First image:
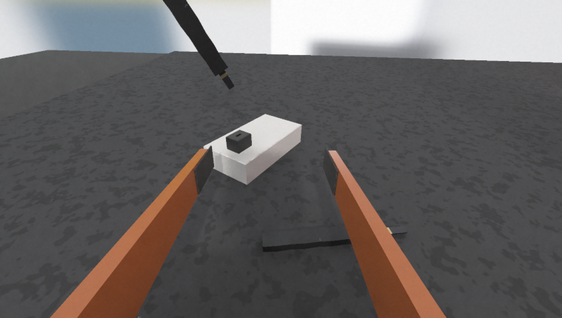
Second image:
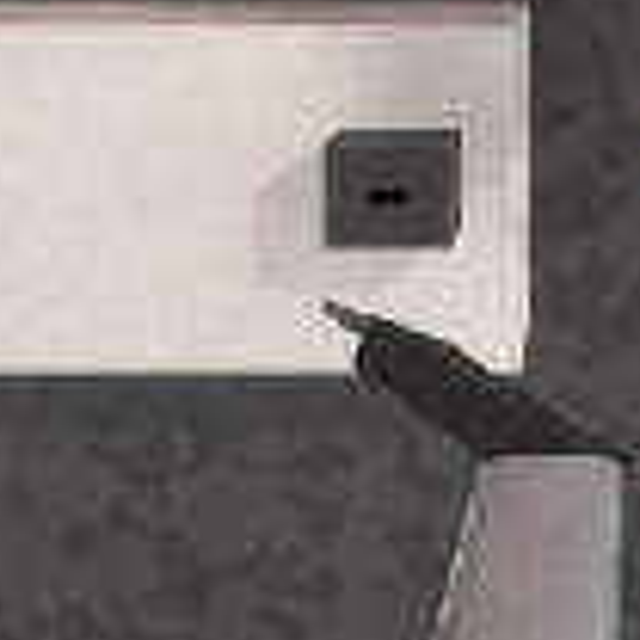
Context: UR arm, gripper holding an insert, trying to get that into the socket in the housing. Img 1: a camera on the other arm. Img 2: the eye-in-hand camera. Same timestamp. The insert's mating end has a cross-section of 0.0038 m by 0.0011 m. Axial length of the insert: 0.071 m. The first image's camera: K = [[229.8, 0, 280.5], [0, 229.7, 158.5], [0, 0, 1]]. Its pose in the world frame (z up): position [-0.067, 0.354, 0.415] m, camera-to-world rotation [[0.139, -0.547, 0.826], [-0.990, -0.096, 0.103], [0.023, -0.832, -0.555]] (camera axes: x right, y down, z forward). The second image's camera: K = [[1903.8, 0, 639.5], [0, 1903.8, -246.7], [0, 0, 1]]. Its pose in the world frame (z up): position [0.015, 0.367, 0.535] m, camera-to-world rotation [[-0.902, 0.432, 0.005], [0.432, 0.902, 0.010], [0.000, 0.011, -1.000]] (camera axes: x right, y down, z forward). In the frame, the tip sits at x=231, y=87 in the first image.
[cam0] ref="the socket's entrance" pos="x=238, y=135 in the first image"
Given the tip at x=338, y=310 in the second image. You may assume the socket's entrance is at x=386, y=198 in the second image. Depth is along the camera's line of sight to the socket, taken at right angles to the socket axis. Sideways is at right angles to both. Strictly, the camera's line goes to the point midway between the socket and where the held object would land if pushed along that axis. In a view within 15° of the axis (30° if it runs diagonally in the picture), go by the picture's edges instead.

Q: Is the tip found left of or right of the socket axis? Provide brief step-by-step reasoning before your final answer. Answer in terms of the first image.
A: Tip at x=231, y=87, socket at x=238, y=135
Gap along the axis ≈ 29.6 mm
Pushed straight in, it lands at x=236, y=134
Its miss has a component of 2.3 px left
Scale that way ≈ 1.59 px/mm
Offset = 2.3 / 1.59 = 1.4 mm
So: left
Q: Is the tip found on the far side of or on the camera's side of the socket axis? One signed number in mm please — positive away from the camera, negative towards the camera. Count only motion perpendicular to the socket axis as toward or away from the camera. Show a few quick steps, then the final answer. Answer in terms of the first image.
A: The first image: tip at x=231, y=87, socket at x=238, y=135
The second image: tip at x=338, y=310, socket at x=386, y=198
Let g be the gap along the axis, d the offset away from the first image's camera, and s the offset to the right in the first image
s ≈ -1.4 mm
In the first image it looks 27.0 mm out along the axis: 0.89 g + 0.46 d = 27.0
In the second image it looks 9.8 mm out along the axis: 0.27 g + 0.92 d - 0.27 s = 9.8
Solving: g = 29.5 mm, d = 1.6 mm
So: +1.6
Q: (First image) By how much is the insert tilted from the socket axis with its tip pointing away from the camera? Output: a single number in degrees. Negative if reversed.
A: +23
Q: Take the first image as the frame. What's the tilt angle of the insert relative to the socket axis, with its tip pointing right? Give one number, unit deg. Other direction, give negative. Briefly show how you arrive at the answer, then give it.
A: Tip at x=231, y=87
30 mm back along its center line: x=200, y=40
If it were straight, that would be at x=225, y=26
The difference has a component of 25.5 px left
At about 2.16 px/mm, that's 25.5 / 2.16 = 11.8 mm
Its rear end leans asin(11.8 / 30) = 23° that way, so its tip points right
So: +23
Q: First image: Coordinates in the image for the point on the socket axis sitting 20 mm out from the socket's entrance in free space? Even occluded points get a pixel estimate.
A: x=235, y=104
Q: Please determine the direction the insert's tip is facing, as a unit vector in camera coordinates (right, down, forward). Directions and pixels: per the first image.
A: [0.29, 0.47, 0.83]
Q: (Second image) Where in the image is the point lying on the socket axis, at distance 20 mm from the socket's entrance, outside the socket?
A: x=356, y=253
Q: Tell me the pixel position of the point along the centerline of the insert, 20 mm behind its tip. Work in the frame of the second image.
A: x=445, y=383
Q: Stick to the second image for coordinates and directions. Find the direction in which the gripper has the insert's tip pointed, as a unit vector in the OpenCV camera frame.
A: [-0.54, -0.03, 0.84]
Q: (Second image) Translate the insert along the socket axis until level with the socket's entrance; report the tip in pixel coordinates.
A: x=385, y=220
